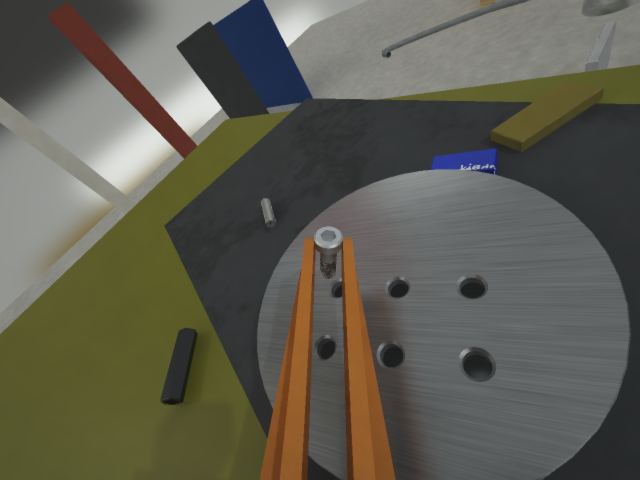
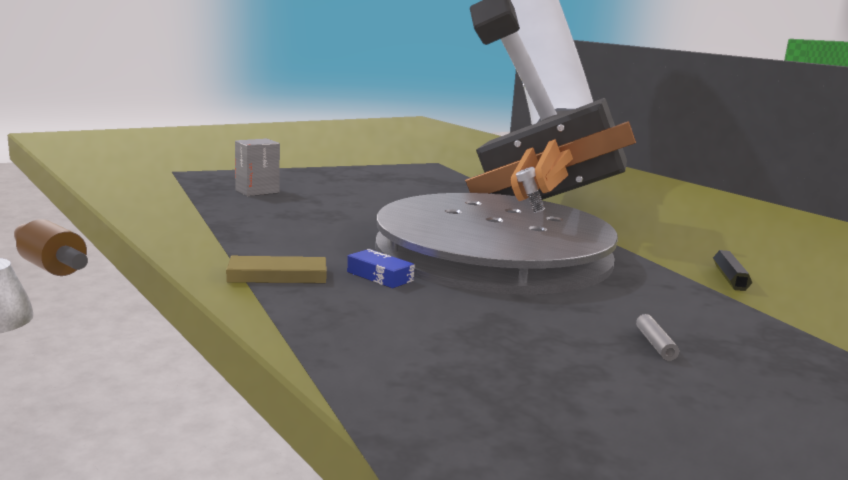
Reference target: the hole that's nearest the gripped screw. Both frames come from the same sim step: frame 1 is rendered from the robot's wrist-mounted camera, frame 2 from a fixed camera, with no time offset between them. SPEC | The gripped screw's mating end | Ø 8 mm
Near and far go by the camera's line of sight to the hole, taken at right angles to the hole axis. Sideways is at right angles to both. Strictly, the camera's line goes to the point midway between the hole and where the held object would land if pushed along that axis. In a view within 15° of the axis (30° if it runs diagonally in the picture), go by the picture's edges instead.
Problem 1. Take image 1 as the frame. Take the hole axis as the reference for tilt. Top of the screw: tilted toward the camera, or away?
Toward
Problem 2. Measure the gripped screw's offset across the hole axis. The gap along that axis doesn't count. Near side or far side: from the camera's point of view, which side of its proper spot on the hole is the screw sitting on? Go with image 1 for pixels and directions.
Far side
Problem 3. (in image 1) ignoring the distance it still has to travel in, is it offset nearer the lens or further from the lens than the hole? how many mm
further from the lens, 1.5 mm
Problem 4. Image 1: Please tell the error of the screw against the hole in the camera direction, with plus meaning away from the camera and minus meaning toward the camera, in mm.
+1.5 mm
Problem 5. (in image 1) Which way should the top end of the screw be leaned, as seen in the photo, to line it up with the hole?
Left
